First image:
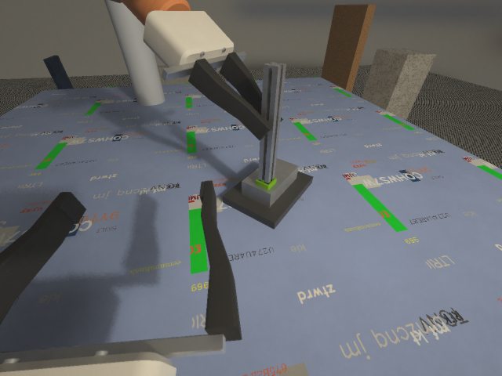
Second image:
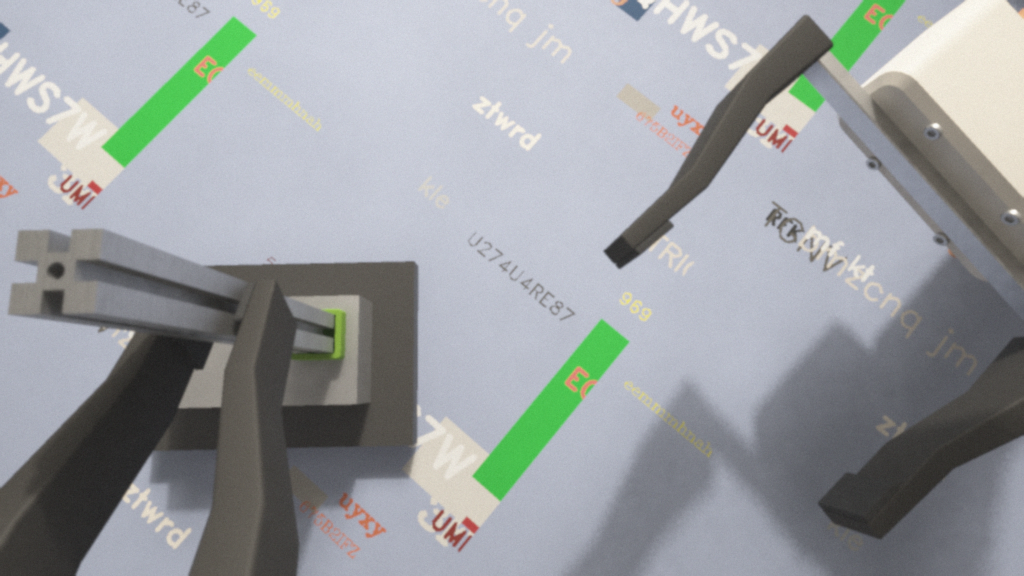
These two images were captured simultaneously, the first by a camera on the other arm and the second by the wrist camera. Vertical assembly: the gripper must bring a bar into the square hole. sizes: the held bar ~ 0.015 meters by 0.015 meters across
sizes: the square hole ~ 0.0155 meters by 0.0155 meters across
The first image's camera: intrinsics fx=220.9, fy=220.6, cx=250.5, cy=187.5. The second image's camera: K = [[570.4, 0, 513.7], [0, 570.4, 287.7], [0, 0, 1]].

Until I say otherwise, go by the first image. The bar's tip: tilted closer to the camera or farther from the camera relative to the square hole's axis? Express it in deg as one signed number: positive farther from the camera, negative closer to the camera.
0
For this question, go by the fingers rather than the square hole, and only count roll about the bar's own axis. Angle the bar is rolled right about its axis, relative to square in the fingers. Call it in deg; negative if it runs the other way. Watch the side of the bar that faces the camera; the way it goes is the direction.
-3
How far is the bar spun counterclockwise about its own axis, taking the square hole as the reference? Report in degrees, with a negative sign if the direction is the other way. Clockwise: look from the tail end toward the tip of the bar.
0
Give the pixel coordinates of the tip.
x=266, y=178
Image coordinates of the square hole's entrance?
x=266, y=179
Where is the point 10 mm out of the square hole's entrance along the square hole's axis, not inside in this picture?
x=266, y=172
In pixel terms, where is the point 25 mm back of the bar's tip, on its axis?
x=267, y=161
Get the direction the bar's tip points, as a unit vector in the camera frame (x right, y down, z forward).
[-0.02, 0.78, 0.63]
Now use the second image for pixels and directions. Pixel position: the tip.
x=314, y=333
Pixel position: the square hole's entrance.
x=315, y=334
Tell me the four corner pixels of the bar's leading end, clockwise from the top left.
x=296, y=315, x=334, y=314, x=332, y=352, x=294, y=353
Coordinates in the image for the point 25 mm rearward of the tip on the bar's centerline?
x=289, y=327
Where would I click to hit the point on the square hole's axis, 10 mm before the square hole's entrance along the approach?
x=306, y=332
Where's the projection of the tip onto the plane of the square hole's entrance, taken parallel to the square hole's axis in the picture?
x=315, y=334
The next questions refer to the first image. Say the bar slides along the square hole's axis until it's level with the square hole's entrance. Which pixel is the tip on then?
x=266, y=179
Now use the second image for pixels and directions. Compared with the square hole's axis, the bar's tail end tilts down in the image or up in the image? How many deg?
0°
